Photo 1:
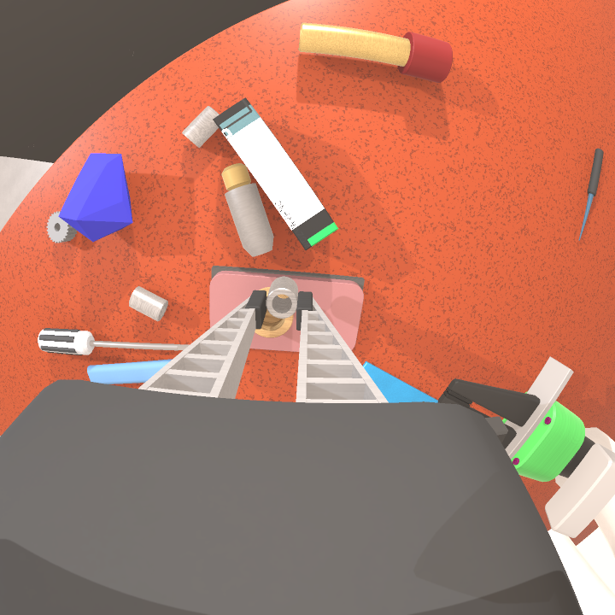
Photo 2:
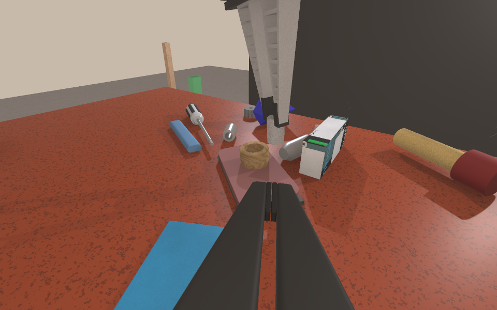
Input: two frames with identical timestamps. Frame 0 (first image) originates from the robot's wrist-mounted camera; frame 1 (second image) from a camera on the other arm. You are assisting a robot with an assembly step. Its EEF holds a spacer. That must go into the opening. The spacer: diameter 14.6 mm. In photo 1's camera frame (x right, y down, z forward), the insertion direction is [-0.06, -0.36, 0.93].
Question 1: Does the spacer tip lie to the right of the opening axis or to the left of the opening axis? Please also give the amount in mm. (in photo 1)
6 mm right

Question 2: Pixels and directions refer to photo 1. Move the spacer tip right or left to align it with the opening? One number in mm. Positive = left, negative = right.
6

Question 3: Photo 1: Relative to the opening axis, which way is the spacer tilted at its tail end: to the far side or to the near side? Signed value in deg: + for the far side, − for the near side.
-1

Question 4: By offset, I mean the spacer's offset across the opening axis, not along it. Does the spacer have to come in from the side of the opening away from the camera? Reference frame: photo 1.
No

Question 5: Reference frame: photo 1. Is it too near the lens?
Yes
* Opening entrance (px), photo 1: (269, 317)
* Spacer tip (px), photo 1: (283, 290)
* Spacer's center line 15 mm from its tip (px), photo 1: (282, 299)
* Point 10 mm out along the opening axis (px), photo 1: (268, 324)
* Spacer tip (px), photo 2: (275, 141)
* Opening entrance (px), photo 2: (254, 147)
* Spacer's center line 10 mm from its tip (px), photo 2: (275, 130)
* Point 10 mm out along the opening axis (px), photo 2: (253, 137)
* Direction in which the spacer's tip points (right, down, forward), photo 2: [0.06, 0.88, 0.46]
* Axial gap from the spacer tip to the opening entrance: 5 mm
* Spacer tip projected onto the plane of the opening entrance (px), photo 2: (275, 146)
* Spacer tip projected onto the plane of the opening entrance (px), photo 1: (284, 286)
